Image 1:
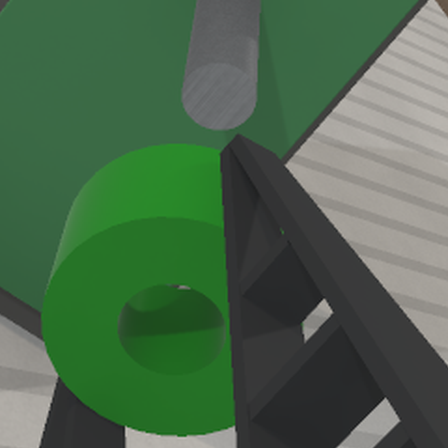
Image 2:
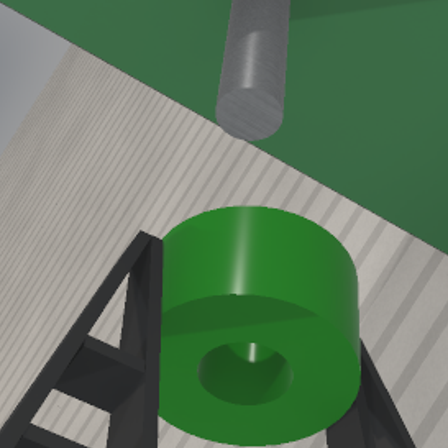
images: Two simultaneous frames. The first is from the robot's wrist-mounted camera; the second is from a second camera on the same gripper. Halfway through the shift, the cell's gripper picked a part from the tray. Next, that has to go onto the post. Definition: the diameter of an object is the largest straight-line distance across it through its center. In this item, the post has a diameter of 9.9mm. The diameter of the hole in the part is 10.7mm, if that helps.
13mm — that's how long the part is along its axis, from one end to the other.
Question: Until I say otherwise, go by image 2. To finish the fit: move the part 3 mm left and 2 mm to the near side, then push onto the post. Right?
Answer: Yes. It's already straight, so go ahead.
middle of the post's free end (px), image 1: (218, 96)
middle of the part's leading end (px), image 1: (182, 246)
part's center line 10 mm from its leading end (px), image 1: (174, 307)
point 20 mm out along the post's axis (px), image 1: (210, 182)
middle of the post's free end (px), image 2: (249, 114)
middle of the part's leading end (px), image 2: (252, 281)
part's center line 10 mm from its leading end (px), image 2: (247, 349)
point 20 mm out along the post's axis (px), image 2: (238, 213)
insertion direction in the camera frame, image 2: [0.04, -0.51, 0.86]
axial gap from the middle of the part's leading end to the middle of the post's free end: 29 mm
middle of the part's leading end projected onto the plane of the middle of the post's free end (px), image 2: (265, 128)
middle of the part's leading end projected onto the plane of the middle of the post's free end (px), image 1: (200, 112)
